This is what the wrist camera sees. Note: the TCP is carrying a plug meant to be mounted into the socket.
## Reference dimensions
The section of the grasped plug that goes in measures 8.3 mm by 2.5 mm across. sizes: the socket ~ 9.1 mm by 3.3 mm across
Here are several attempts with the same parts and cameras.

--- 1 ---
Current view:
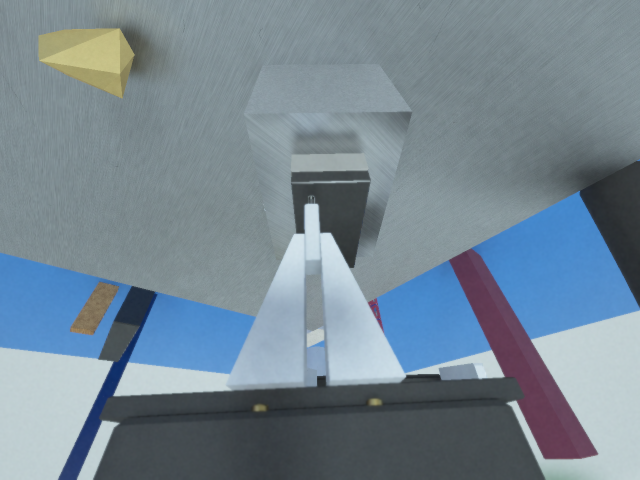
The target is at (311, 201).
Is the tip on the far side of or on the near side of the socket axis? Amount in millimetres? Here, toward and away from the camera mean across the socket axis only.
0.0 mm
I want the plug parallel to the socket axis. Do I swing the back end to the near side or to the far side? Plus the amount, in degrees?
0°
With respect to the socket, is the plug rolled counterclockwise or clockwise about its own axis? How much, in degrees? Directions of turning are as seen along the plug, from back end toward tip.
0°
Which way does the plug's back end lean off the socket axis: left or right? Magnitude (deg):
0°
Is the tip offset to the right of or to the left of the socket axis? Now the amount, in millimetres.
0.0 mm
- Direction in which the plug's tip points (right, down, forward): [-0.04, -0.75, 0.66]

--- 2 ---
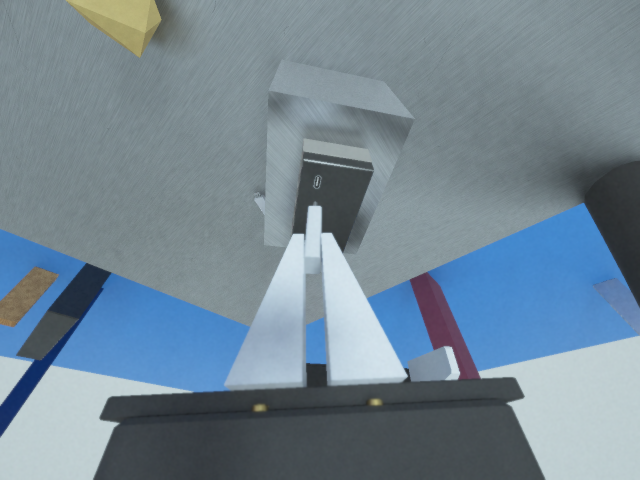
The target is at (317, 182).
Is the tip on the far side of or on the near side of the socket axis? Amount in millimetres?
Far side, 4.7 mm
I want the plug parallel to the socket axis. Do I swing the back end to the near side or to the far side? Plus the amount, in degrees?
Far side, 1°
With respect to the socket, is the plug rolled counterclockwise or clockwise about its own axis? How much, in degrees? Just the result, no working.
Counterclockwise, 10°
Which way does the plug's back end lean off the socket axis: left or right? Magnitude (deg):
Left, 3°
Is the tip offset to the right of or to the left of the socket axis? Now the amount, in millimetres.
Left, 1.8 mm
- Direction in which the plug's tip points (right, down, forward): [0.02, -0.70, 0.72]

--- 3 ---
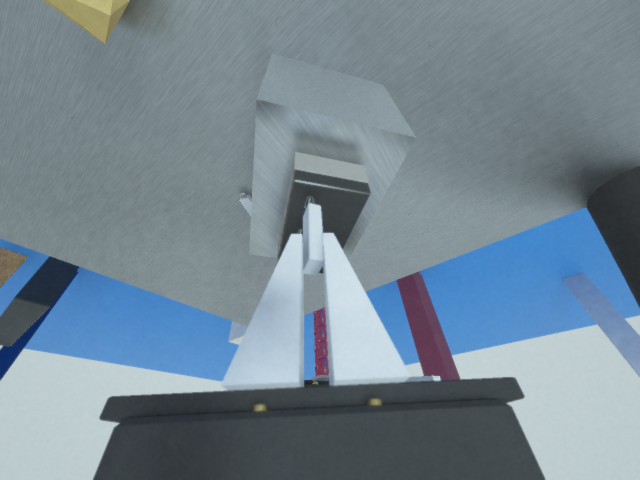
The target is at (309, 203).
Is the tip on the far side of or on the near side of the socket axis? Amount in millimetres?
Far side, 0.6 mm
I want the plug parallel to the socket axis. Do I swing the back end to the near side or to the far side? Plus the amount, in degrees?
0°
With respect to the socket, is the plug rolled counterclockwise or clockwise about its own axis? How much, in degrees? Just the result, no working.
Clockwise, 5°
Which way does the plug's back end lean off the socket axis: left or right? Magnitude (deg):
0°
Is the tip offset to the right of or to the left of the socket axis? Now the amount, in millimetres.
Right, 1.5 mm
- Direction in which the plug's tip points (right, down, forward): [-0.04, -0.75, 0.66]

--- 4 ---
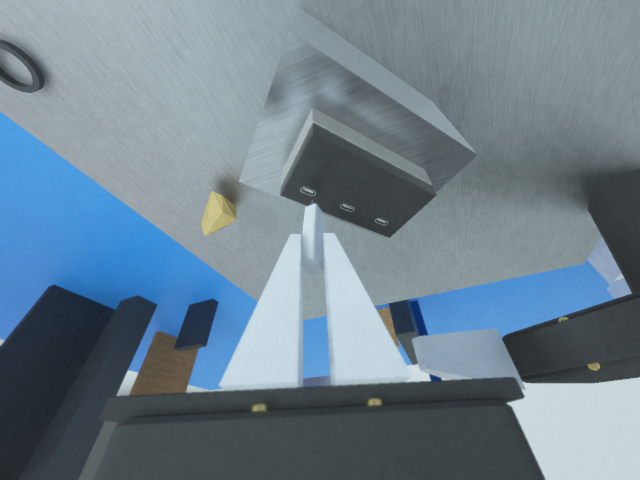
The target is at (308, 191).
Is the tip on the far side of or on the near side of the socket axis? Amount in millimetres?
Far side, 3.9 mm
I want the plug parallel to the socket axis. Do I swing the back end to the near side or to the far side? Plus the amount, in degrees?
Far side, 1°
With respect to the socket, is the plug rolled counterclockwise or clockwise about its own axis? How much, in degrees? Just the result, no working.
Clockwise, 35°
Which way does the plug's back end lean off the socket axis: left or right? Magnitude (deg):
Left, 3°
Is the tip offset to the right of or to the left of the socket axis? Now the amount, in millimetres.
Right, 4.7 mm
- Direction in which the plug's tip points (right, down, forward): [0.03, -0.74, 0.67]

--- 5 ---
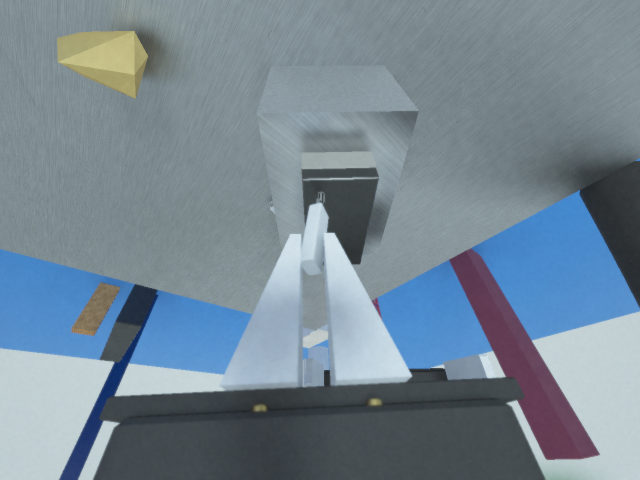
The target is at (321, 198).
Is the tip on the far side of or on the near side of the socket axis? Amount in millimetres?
Near side, 2.2 mm
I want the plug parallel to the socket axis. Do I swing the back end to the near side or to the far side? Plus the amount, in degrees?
Near side, 1°
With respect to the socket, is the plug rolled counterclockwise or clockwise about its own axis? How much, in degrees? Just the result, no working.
Counterclockwise, 22°
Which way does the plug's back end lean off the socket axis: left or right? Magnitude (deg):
Left, 8°
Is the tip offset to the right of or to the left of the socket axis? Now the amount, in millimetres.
Left, 0.6 mm
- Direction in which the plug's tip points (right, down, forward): [0.10, -0.76, 0.64]

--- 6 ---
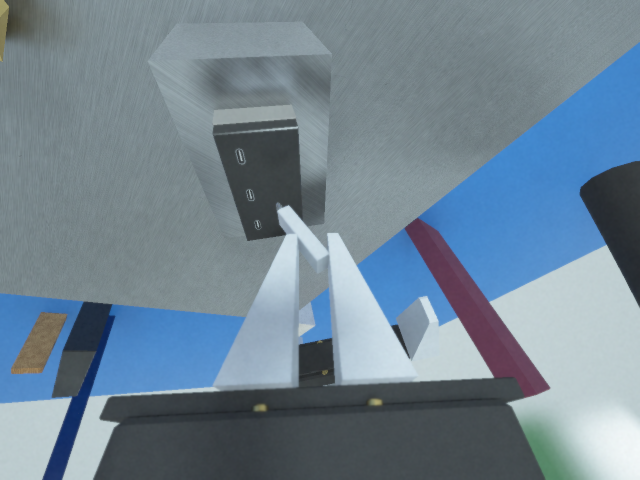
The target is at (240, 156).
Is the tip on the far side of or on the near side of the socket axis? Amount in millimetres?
Far side, 18.7 mm
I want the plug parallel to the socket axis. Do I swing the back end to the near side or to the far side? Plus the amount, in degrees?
0°
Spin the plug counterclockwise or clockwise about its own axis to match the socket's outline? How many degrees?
Clockwise, 1°
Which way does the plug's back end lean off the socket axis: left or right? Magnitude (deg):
Right, 22°
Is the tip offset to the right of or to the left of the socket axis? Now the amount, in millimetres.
Right, 18.2 mm
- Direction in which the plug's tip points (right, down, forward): [-0.56, -0.66, 0.50]
